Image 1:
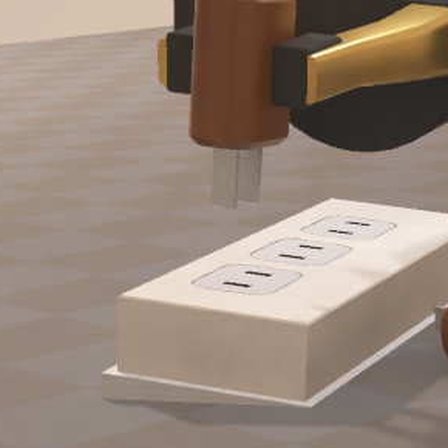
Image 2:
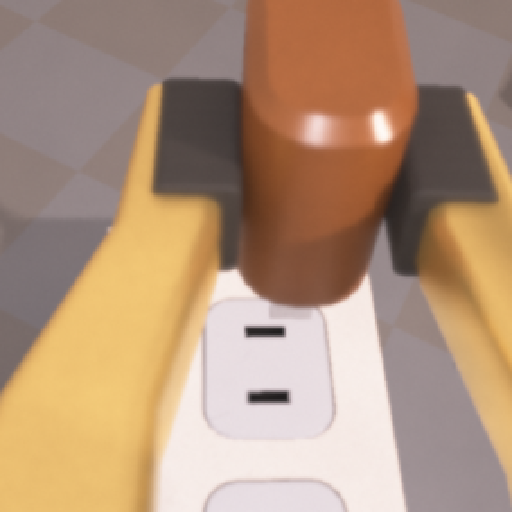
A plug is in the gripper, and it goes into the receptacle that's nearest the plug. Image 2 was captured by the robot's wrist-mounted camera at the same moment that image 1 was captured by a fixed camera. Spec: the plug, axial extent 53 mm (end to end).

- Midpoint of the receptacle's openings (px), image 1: (247, 279)
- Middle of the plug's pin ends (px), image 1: (235, 205)
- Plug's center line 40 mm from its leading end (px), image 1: (244, 43)
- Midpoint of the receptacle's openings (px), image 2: (266, 363)
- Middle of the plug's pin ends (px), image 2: (288, 280)
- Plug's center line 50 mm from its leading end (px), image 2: (327, 50)
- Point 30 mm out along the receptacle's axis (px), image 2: (280, 258)
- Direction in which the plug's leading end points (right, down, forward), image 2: [-0.06, 0.63, 0.77]
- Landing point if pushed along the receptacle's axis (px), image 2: (279, 345)
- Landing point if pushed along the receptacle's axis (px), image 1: (233, 280)

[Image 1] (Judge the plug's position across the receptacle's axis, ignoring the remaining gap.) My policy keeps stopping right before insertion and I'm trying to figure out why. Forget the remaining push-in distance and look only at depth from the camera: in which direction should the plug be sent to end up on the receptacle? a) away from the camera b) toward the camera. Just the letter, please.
a

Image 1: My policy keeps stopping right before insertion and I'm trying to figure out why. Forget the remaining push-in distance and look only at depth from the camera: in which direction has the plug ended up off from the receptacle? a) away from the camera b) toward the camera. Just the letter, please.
b

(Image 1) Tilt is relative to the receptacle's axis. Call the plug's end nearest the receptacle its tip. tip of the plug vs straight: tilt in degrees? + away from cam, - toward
-4°

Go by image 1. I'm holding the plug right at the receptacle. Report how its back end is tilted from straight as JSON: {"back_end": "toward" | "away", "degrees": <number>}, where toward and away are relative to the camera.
{"back_end": "away", "degrees": 4}

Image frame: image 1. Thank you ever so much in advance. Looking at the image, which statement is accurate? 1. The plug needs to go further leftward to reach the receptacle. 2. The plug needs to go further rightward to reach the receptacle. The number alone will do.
2

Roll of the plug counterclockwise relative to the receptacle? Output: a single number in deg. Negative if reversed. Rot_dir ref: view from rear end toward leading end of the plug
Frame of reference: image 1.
-2
